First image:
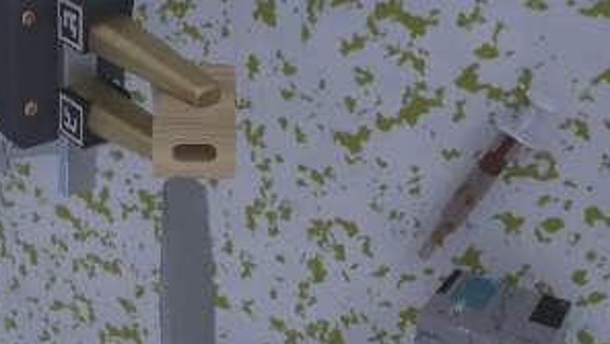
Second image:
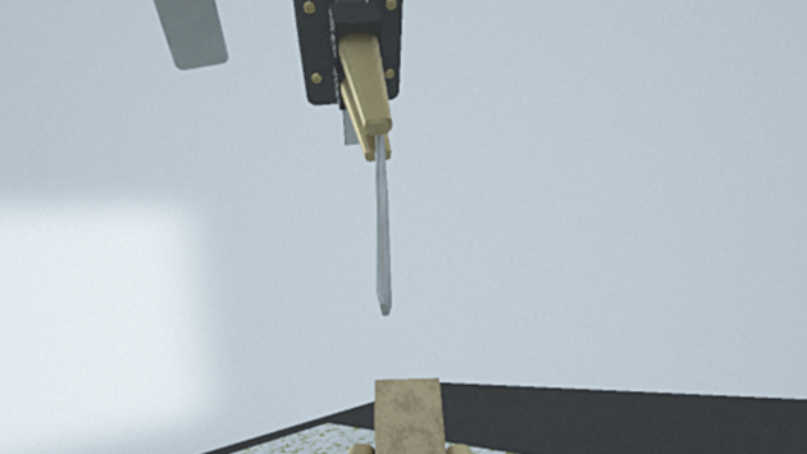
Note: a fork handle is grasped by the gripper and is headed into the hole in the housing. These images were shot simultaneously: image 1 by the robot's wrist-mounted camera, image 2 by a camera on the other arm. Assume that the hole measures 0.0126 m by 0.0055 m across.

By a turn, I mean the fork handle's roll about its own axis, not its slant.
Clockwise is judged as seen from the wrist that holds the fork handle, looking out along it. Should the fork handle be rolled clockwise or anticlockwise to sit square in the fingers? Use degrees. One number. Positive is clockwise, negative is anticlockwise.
-9

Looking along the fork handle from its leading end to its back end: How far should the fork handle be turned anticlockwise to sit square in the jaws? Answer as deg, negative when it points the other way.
-9

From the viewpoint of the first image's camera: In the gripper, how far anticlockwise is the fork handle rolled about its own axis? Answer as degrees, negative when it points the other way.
-9
